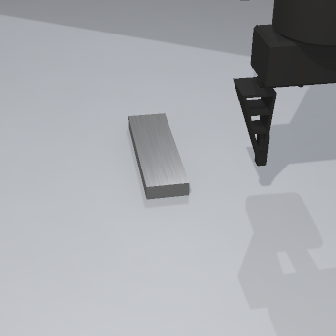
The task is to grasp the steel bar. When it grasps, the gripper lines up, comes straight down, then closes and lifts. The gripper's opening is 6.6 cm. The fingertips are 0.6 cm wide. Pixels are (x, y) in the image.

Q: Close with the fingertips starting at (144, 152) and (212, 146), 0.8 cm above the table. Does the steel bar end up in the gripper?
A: No
